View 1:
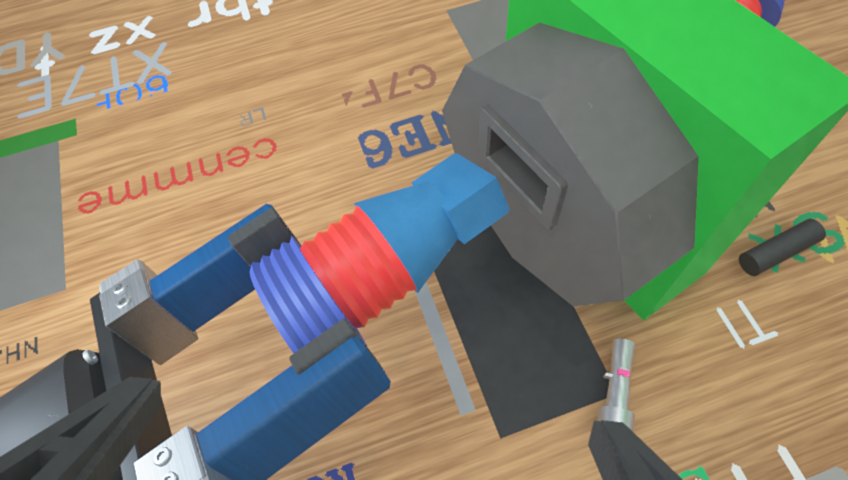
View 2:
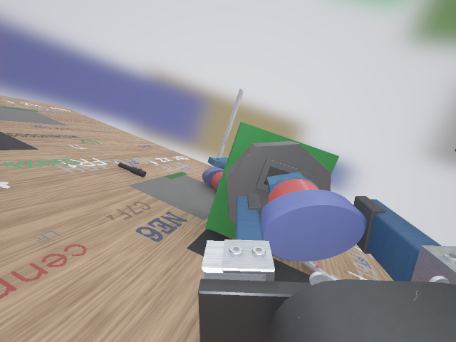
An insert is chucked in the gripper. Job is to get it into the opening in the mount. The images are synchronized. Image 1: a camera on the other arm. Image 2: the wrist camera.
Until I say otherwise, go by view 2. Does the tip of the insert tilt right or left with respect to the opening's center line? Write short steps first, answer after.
Tip at (283, 182)
50 mm back along its center line: (297, 207)
If it were straight, that would be at (300, 200)
The difference has a component of 2.2 px left
At about 1.51 px/mm, that's 2.2 / 1.51 = 1.5 mm
Its back end leans asin(1.5 / 50) = 2° that way, so its tip points right
=> Right
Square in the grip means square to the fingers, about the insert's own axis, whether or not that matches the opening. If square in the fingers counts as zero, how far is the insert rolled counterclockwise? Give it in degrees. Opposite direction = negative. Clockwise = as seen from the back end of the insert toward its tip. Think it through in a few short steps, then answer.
Across its tip, its midline runs from (268, 184) to (298, 179)
Square in the fingers, that would run from (268, 181) to (298, 182)
So it's rolled about 11° counterclockwise
=> +11
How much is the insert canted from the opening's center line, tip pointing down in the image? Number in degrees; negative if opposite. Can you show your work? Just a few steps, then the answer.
Tip at (283, 182)
50 mm back along its center line: (297, 207)
If it were straight, that would be at (300, 200)
The difference has a component of 6.4 px down in the image
At about 1.43 px/mm, that's 6.4 / 1.43 = 4.5 mm
Its back end leans asin(4.5 / 50) = 5° that way, so its tip points up in the image
=> -5
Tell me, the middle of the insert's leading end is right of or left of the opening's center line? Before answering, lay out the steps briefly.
Tip at (283, 182), opening at (282, 181)
Gap along the axis ≈ 12.4 mm
Pushed straight in, it lands at (280, 178)
Its miss has a component of 2.4 px left
Scale that way ≈ 1.08 px/mm
Offset = 2.4 / 1.08 = 2.2 mm
=> Left
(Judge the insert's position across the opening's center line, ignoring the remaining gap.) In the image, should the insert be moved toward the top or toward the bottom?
Bottom
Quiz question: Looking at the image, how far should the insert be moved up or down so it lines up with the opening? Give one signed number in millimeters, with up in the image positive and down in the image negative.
-2.4 mm
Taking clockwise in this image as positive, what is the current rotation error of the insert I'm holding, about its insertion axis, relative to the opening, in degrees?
-29°
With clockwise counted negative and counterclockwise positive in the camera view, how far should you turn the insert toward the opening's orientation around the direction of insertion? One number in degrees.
-29°
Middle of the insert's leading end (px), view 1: (482, 180)
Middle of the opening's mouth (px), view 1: (514, 170)
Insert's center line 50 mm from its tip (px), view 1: (365, 262)
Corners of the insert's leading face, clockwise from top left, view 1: (457, 153), (496, 177), (509, 209), (470, 182)
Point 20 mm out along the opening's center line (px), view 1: (470, 199)
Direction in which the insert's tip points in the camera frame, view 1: [0.81, -0.57, 0.15]
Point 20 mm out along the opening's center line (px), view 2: (288, 187)
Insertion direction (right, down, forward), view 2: [0.01, -0.20, 0.98]
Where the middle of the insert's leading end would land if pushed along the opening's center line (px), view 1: (510, 162)
